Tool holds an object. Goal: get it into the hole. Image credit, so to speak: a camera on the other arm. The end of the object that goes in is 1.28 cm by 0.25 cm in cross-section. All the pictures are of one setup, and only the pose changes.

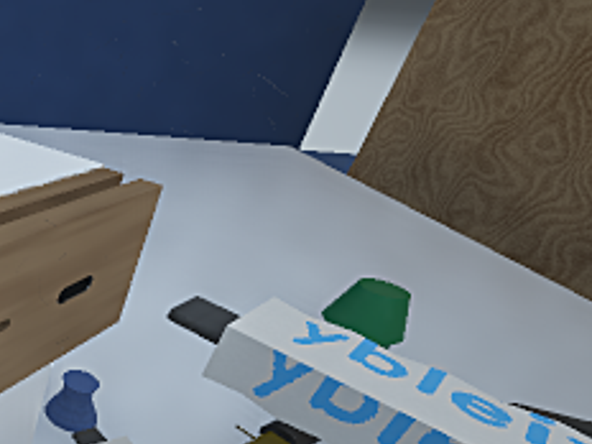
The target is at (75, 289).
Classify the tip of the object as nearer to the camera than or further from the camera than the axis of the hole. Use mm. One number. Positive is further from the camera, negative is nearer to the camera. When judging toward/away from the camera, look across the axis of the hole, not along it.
-9.4
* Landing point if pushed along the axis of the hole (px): (73, 258)
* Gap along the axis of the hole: 26.5 mm

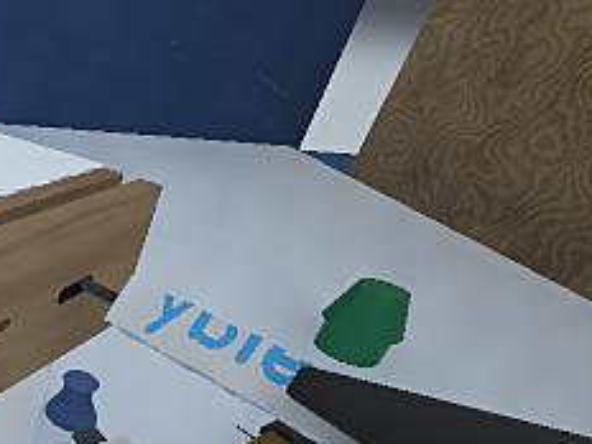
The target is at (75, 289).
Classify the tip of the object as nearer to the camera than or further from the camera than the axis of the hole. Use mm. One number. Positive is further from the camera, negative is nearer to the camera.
0.2
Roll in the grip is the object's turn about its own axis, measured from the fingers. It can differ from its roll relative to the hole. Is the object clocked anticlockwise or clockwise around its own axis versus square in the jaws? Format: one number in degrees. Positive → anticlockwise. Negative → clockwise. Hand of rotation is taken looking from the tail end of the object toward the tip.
0
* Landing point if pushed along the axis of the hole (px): (80, 282)
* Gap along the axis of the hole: 2.4 mm

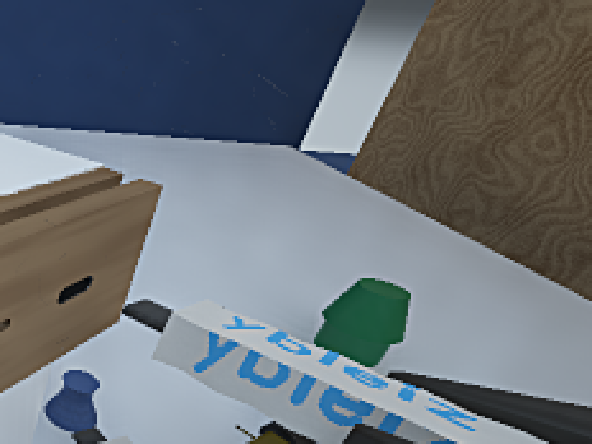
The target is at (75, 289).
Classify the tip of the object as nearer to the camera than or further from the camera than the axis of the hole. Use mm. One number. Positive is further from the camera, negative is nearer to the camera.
5.0
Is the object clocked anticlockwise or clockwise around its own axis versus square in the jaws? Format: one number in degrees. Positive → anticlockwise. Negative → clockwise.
-10
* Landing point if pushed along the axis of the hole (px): (87, 284)
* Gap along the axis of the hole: 13.1 mm

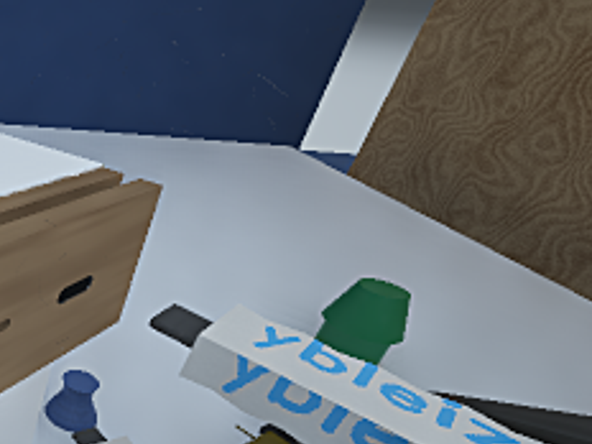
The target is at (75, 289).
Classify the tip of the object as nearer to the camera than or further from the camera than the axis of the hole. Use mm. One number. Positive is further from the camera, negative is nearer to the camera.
6.5
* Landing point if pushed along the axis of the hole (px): (91, 282)
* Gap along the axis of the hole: 19.1 mm

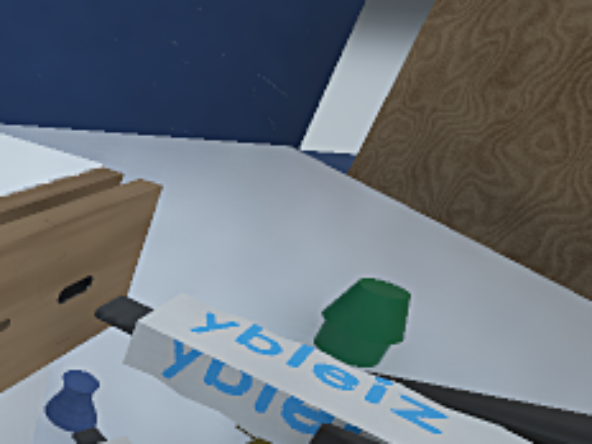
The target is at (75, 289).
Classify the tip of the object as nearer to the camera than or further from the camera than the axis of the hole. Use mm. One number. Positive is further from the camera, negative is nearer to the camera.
0.0
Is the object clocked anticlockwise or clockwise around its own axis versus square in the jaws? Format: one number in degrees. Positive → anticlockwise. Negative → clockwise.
0
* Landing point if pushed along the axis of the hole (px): (75, 289)
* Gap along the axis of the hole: 9.3 mm

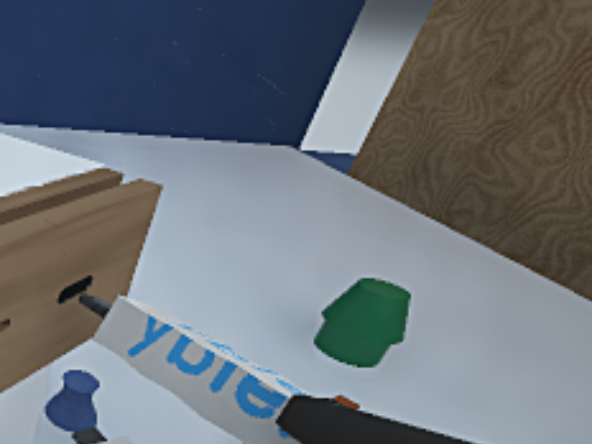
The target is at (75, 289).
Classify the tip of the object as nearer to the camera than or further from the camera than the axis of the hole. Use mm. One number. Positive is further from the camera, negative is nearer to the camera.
-0.2
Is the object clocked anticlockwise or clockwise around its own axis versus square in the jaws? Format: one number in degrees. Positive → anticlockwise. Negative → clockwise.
11
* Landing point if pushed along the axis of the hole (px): (74, 291)
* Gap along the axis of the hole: 5.7 mm

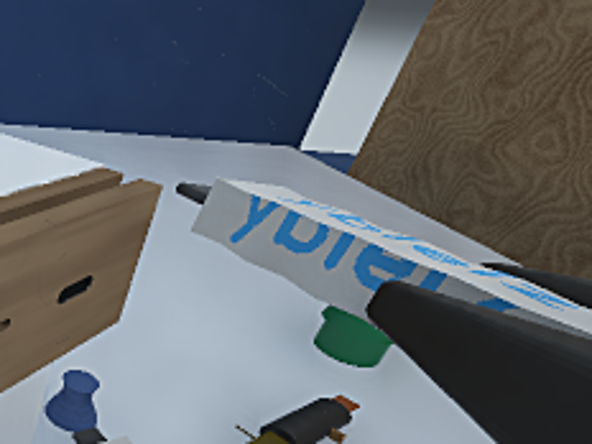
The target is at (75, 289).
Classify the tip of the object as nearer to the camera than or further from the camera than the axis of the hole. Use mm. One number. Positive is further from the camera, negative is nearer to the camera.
4.0
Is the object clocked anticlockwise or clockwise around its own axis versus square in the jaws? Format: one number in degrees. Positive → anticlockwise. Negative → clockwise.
-9
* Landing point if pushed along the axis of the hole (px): (139, 173)
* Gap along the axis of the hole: 13.6 mm

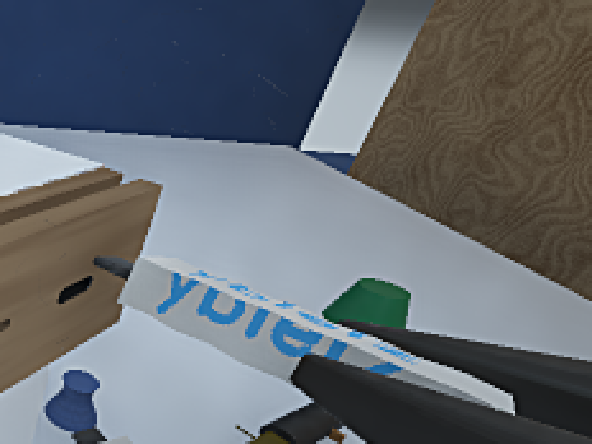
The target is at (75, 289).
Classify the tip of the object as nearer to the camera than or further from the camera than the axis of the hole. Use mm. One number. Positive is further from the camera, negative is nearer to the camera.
3.8
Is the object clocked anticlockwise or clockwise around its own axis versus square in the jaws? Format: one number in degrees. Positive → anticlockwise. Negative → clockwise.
-11
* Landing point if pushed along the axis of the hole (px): (99, 257)
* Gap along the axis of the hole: 1.8 mm
